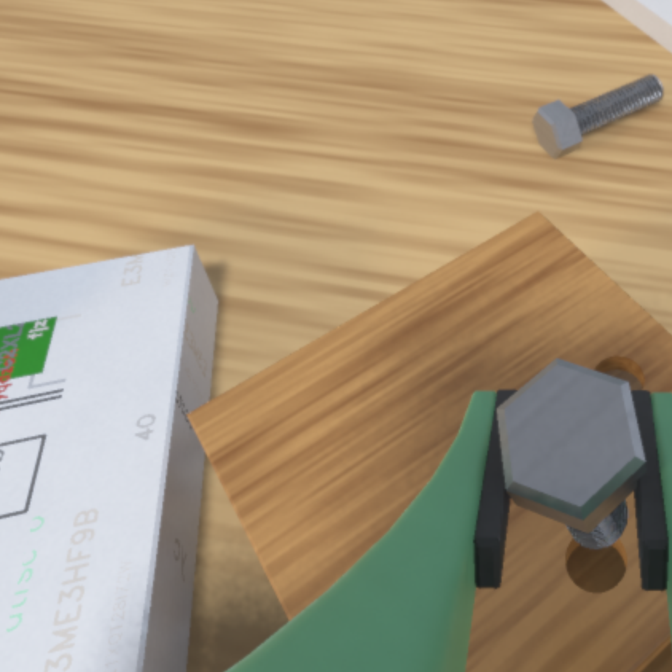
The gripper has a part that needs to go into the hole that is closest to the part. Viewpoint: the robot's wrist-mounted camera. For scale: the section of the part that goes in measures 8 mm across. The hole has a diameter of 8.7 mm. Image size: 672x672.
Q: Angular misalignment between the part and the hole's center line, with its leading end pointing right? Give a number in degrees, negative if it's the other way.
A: 4
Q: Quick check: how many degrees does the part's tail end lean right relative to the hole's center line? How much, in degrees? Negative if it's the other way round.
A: -4
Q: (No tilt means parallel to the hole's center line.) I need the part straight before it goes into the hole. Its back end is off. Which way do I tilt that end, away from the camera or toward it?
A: Away from the camera.
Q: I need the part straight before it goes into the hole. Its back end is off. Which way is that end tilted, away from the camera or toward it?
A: Toward the camera.
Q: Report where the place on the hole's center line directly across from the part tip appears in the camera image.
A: [598, 495]
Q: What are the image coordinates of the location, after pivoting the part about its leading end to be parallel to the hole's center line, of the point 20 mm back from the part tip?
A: [599, 428]
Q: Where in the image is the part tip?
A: [596, 514]
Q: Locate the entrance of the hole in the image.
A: [596, 559]
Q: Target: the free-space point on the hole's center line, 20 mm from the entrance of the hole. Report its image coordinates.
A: [598, 489]
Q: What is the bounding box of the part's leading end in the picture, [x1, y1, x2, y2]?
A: [565, 481, 627, 549]
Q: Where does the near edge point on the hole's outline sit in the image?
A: [595, 593]
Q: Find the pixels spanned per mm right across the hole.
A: 7.2
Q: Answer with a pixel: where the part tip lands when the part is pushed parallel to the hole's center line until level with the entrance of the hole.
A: [594, 577]
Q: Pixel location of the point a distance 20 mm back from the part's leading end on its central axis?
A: [583, 474]
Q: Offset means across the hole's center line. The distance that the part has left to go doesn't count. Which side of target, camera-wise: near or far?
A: Near.
